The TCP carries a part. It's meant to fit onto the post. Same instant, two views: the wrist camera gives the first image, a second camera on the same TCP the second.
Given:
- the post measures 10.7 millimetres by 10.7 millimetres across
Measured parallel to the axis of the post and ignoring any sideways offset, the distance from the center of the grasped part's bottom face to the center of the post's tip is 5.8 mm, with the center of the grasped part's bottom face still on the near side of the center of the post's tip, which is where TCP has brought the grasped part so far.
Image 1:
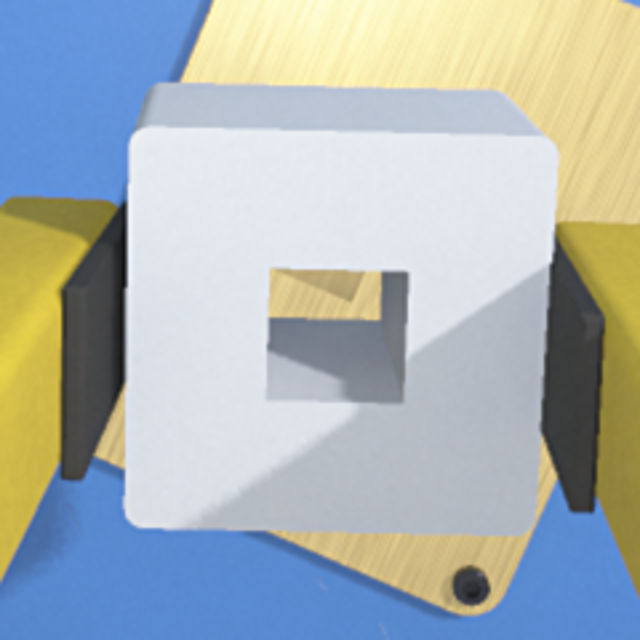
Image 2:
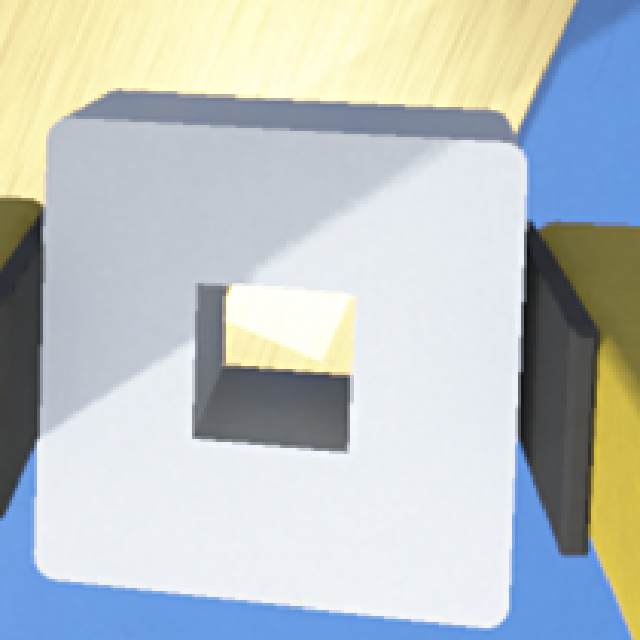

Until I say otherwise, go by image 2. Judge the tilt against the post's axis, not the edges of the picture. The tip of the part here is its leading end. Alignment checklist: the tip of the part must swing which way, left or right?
left
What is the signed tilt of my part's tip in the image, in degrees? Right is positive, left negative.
4°
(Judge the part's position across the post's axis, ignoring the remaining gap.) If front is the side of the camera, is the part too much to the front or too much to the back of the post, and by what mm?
Too much to the front, 0.9 mm.
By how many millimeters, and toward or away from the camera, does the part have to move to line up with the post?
0.9 mm away from the camera.
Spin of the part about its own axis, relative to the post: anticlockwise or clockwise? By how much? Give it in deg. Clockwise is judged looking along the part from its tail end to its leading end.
anticlockwise, 21°
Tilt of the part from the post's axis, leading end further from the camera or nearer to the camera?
further
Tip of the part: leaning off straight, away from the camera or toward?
Away
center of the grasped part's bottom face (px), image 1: (322, 261)
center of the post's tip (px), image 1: (325, 239)
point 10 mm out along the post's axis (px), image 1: (325, 264)
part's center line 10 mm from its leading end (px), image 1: (329, 297)
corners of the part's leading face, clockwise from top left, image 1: (145, 81), (511, 89), (492, 434), (140, 426)
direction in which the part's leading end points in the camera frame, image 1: [0.00, -0.14, 0.99]
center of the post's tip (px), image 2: (291, 289)
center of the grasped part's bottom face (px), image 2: (294, 302)
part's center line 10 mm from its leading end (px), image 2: (283, 334)
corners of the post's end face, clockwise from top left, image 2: (261, 218), (365, 262), (321, 361), (218, 317)
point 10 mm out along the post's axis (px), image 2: (289, 328)
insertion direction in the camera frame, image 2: [0.09, -0.11, 0.99]
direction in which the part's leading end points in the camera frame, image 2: [0.16, -0.04, 0.99]
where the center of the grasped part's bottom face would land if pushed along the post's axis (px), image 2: (295, 281)
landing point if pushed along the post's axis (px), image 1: (322, 247)
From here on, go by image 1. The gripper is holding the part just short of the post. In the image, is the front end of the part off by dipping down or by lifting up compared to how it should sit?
up
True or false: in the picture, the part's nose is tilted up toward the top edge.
True
